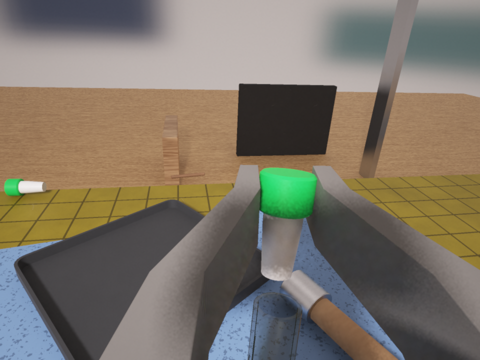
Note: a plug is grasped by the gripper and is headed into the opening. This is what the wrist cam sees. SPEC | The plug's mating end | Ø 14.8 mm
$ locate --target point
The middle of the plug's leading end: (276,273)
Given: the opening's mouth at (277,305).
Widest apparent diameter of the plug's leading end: 31 px
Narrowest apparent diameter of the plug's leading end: 14 px
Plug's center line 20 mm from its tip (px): (282,224)
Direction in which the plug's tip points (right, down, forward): [-0.09, 0.97, 0.20]
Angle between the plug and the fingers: 106.0 deg
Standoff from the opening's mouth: 10.9 mm
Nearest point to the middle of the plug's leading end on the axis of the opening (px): (281,279)
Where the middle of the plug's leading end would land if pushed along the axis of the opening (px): (273,298)
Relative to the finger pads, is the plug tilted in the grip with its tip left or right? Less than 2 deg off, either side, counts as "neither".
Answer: Left
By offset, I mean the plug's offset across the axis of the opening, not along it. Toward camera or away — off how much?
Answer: 4.1 mm away from the camera.
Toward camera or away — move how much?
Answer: 4.1 mm toward the camera.
